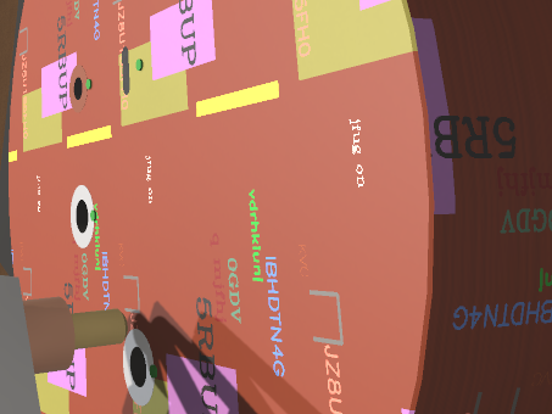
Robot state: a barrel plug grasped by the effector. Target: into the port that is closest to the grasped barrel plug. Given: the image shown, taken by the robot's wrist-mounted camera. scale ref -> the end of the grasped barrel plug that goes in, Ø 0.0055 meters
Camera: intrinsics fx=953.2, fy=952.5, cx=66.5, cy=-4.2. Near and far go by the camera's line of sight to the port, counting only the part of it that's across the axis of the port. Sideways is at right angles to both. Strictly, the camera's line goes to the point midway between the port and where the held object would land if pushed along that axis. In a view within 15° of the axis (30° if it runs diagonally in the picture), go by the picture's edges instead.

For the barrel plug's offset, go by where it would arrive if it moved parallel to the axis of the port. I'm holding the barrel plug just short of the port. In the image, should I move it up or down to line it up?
down
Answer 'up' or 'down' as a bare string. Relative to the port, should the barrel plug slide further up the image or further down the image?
down
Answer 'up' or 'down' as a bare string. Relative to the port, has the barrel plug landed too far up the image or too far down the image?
up
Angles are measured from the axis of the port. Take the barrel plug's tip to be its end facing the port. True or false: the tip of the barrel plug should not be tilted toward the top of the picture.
True
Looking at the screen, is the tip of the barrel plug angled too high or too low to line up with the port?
Too high
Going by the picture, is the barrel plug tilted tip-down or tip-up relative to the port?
tip-up
